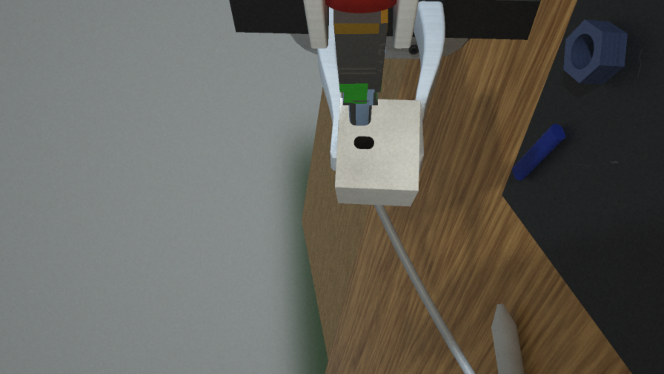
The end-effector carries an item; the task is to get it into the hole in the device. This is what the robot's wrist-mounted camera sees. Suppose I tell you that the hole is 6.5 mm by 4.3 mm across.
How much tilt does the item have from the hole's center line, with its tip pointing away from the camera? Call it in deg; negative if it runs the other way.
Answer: 0

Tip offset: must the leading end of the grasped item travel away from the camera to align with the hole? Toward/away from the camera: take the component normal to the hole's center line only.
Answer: No

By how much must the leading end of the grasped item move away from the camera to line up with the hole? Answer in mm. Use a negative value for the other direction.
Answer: -2
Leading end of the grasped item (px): (360, 119)
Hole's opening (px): (364, 142)
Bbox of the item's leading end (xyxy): [349, 112, 371, 126]
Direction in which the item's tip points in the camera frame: [0.05, 0.21, 0.98]
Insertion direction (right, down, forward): [0.05, 0.21, 0.98]
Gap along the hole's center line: 18 mm
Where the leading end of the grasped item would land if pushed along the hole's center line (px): (360, 137)
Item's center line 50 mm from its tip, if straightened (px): (360, 35)
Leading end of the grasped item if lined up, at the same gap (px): (364, 124)
